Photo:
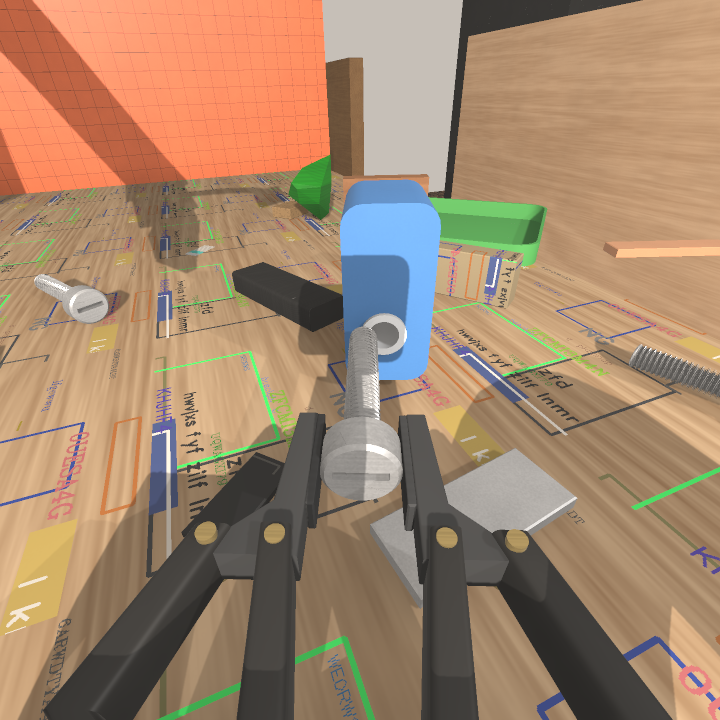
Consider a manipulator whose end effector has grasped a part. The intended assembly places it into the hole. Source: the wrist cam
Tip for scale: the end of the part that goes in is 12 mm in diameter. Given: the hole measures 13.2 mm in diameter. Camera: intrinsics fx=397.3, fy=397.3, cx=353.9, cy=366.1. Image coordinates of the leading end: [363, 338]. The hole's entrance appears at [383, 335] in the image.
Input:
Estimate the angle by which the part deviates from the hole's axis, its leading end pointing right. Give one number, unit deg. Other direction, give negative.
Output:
0.0
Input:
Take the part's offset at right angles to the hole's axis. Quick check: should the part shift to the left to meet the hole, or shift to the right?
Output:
It should shift to the right.
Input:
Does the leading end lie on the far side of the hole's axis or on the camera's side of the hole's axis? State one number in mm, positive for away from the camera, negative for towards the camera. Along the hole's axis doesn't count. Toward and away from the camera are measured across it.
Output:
-0.6
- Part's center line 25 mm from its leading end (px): [362, 372]
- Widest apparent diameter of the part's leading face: 27 px
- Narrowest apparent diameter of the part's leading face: 23 px
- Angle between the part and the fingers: 0.9 deg
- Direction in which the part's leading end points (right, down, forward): [0.03, -0.57, 0.82]
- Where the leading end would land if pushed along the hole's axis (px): [363, 335]
